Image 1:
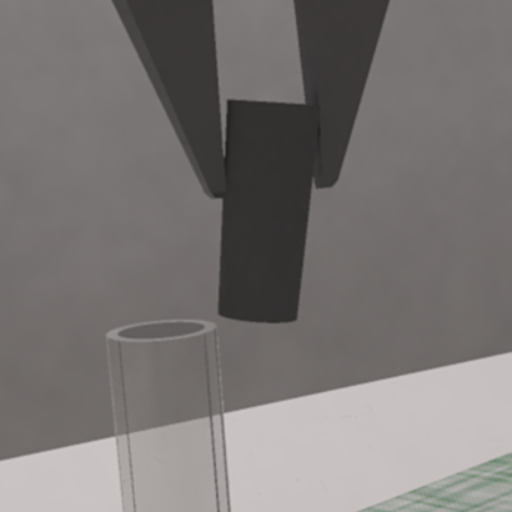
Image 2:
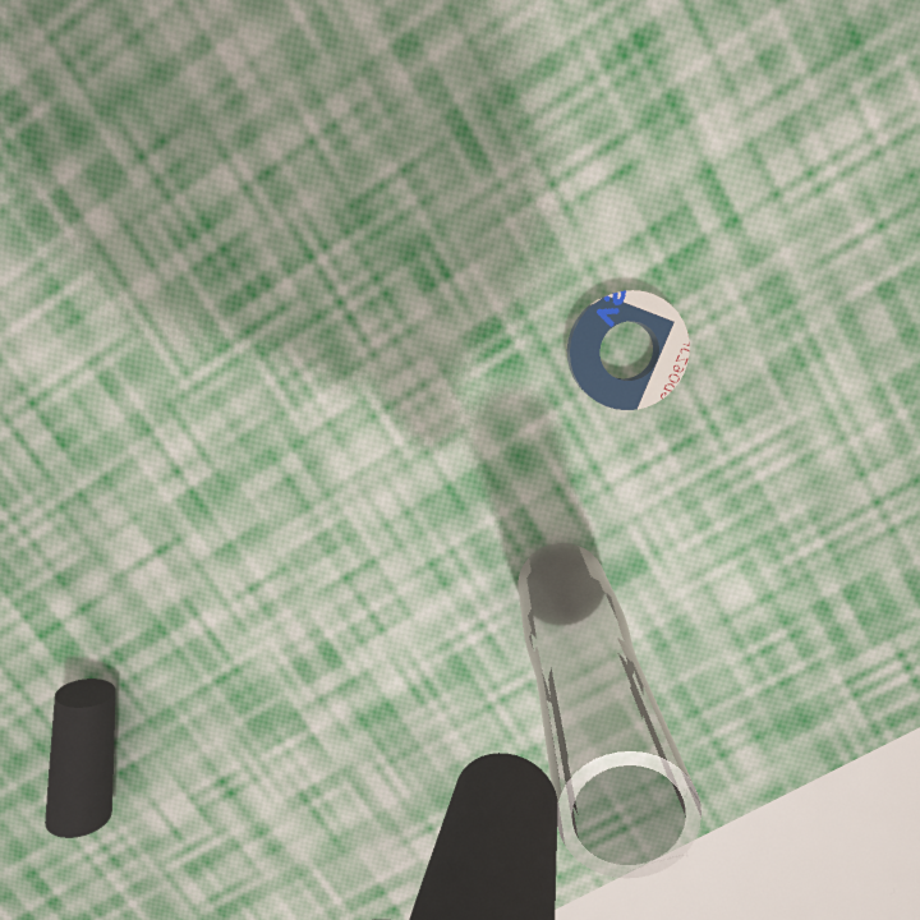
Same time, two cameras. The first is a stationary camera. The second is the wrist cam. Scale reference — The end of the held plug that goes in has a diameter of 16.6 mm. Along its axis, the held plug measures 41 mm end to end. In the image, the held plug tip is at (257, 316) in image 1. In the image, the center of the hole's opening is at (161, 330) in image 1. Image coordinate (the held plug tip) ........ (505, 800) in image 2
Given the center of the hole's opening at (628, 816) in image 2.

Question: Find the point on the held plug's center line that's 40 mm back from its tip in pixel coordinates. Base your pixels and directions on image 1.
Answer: (273, 106)
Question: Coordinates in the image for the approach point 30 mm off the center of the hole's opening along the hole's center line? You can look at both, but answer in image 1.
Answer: (147, 175)
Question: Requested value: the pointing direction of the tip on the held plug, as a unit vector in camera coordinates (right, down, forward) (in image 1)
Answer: [-0.06, 0.97, 0.21]
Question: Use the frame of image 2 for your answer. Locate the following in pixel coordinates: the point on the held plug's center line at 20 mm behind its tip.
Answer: (486, 906)
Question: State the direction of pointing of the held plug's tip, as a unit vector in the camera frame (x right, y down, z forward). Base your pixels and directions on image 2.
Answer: [0.18, -0.18, 0.97]
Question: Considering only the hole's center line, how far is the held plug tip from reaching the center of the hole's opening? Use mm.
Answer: 1.3 mm
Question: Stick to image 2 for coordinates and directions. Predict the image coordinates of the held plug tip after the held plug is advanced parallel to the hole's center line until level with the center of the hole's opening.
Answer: (505, 794)
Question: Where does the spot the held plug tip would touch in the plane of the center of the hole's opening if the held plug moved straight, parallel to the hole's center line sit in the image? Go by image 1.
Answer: (257, 322)
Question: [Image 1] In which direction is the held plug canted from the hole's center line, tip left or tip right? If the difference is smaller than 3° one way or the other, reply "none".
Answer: left
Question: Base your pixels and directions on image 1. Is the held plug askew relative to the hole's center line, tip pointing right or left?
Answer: left
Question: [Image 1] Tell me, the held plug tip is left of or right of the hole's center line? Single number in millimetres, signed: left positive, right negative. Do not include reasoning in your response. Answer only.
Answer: -18.9
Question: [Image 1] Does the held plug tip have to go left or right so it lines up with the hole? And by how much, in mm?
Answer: left, 18.9 mm
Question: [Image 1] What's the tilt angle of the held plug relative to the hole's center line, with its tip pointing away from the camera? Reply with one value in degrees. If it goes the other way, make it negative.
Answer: -1
